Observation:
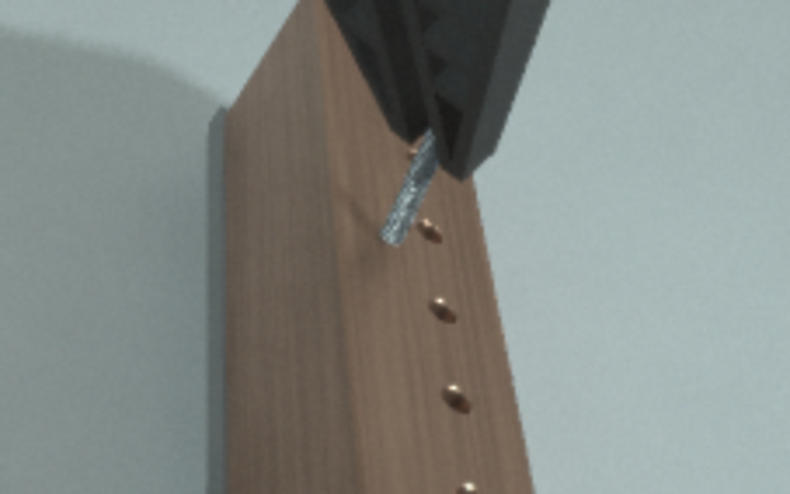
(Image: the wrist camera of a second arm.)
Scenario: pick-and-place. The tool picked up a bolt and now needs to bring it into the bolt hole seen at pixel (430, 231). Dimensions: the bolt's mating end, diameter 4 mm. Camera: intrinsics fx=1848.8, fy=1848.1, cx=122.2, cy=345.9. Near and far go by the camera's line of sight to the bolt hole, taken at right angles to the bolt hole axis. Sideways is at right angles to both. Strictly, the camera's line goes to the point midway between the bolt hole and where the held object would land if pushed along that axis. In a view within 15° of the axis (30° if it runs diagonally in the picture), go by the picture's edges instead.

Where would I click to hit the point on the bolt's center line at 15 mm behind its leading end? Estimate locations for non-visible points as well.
(429, 156)
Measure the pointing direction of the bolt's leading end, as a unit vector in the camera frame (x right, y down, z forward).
[-0.30, 0.79, 0.53]
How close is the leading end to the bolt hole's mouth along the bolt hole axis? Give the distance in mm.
1.4 mm
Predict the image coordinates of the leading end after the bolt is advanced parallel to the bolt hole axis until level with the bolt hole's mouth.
(386, 244)
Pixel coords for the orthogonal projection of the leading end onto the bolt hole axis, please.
(434, 225)
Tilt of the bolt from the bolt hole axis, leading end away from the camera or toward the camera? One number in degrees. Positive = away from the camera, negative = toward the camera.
-1.3
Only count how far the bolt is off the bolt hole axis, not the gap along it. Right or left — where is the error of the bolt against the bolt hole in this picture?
Left
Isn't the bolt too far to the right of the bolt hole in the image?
No
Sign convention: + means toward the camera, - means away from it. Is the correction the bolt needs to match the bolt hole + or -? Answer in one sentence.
The correction is -.
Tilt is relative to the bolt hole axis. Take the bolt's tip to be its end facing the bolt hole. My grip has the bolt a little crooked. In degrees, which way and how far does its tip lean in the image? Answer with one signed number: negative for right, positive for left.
-10.3°
